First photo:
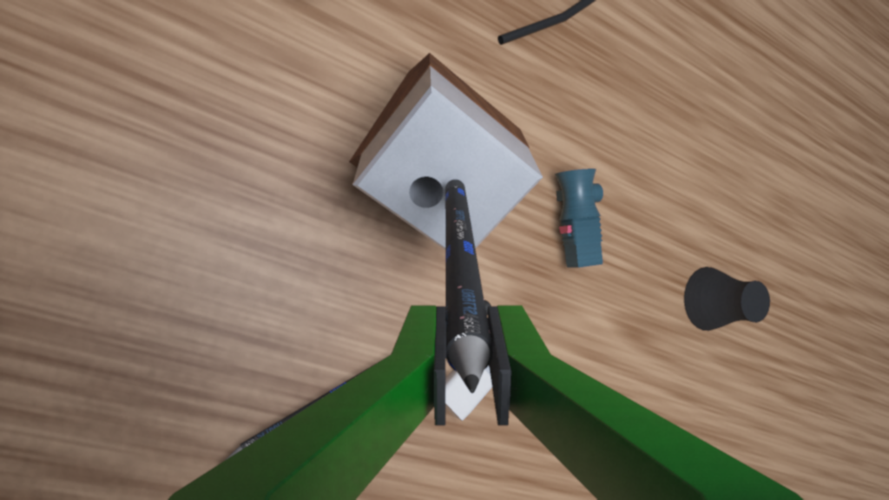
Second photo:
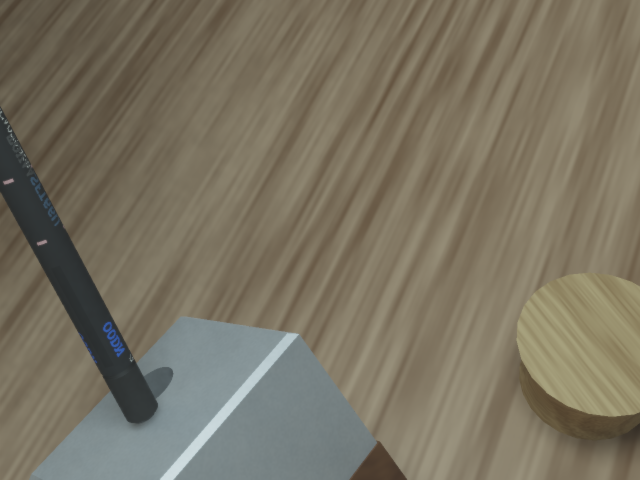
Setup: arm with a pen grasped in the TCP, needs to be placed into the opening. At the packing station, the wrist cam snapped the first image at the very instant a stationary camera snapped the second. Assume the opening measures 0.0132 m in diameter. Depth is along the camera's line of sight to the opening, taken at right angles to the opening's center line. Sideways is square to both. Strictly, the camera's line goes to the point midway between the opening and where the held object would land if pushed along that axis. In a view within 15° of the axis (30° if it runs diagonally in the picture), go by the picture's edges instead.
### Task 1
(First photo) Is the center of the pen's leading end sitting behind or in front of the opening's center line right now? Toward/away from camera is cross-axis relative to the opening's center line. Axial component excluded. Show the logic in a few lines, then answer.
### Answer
The first photo: leading end at x=455, y=188, opening at x=426, y=192
The second photo: leading end at x=143, y=414, opening at x=149, y=387
Let g be the gap along the axis, d the offset away from the first photo's camera, and s the offset to the right in the first photo
s ≈ 11.1 mm
In the first photo it looks -1.4 mm out along the axis: 0.39 g + 0.92 d - 0.06 s = -1.4
In the second photo it looks -3.8 mm out along the axis: 0.9 g + 0.22 d - 0.38 s = -3.8
Solving: g = 0.7 mm, d = -1.1 mm
Final answer: in front

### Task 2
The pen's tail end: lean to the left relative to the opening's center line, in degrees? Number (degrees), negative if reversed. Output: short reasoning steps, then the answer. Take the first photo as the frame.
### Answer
Leading end at x=455, y=188
50 mm back along its center line: x=458, y=222
If it were straight, that would be at x=462, y=251
The difference has a component of 3.3 px to the left
At about 3.32 px/mm, that's 3.3 / 3.32 = 1.0 mm
Its tail end leans asin(1.0 / 50) = 1° that way, so its leading end points to the right
Final answer: 1

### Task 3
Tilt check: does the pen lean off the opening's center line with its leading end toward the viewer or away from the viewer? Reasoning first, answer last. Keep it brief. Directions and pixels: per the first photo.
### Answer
Leading end at x=455, y=188
50 mm back along its center line: x=458, y=222
If it were straight, that would be at x=462, y=251
The difference has a component of 28.1 px toward the viewer
At about 2.95 px/mm, that's 28.1 / 2.95 = 9.5 mm
Its tail end leans asin(9.5 / 50) = 11° that way, so its leading end points away from the viewer
Final answer: away
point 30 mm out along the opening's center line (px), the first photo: x=426, y=227
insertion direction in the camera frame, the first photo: [-0.03, -0.48, 0.88]
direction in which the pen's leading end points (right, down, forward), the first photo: [0.00, -0.31, 0.95]
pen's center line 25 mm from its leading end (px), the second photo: x=95, y=325
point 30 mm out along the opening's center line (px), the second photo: x=70, y=292
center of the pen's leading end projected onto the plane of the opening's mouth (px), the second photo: x=145, y=416
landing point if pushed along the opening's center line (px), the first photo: x=455, y=187

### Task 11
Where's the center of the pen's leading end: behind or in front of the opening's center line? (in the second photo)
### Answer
in front

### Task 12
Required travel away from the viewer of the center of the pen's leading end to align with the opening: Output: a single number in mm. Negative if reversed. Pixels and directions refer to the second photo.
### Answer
10.1
